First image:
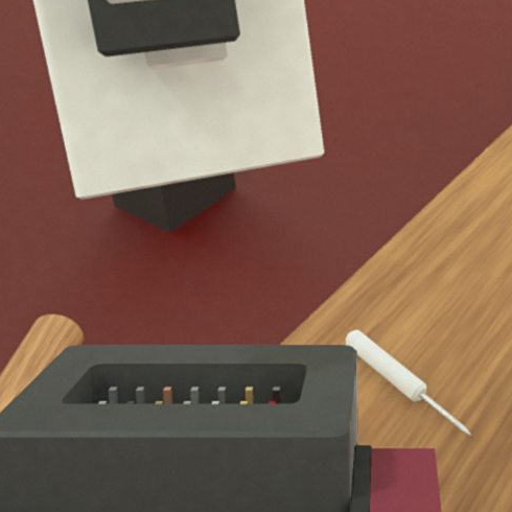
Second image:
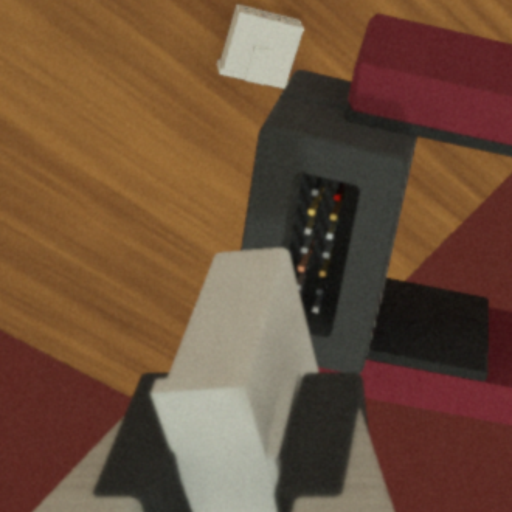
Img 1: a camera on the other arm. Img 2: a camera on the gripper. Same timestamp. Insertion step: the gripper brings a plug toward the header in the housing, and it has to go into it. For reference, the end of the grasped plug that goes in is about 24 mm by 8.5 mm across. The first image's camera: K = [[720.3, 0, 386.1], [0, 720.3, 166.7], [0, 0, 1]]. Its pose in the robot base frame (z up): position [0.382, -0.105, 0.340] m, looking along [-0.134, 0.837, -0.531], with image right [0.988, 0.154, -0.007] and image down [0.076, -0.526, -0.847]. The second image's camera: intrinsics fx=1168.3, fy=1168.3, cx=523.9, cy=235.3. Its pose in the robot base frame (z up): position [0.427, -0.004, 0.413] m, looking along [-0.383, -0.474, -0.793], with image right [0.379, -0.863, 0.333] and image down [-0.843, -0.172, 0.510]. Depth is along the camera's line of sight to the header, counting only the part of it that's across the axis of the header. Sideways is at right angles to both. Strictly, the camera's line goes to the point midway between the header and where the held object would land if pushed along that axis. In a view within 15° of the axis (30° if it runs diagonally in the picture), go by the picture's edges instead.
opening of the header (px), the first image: x=190, y=382
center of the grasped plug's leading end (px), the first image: x=203, y=169
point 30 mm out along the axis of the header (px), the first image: x=174, y=104
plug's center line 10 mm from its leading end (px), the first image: x=186, y=72
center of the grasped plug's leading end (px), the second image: x=273, y=332
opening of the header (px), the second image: x=313, y=258
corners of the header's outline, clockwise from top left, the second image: x=294, y=170, x=361, y=186, x=330, y=339, x=267, y=325
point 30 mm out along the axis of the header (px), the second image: x=265, y=383
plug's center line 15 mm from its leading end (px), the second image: x=247, y=420
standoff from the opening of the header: 23.2 mm
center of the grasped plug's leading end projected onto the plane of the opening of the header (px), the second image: x=309, y=242
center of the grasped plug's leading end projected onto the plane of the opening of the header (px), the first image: x=213, y=378
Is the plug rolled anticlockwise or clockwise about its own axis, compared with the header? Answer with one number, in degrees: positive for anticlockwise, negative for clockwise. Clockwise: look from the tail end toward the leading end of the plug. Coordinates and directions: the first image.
18.9
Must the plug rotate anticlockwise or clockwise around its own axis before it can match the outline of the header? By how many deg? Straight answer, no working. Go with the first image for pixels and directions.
18.9° clockwise
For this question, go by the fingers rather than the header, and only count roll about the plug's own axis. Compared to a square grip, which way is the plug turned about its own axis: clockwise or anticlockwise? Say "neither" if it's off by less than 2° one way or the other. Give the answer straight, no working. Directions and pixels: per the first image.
anticlockwise
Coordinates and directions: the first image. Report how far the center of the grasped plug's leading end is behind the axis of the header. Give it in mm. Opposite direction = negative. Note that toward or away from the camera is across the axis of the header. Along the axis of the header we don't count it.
0.3
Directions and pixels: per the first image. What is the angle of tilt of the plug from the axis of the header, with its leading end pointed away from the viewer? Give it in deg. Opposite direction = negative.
1.0
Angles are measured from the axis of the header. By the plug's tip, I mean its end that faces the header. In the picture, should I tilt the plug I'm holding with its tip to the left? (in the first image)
Yes
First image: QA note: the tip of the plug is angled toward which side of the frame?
Right
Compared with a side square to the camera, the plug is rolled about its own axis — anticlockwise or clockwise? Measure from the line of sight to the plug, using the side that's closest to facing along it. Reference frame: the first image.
anticlockwise
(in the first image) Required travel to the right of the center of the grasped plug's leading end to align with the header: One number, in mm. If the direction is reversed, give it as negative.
-2.5
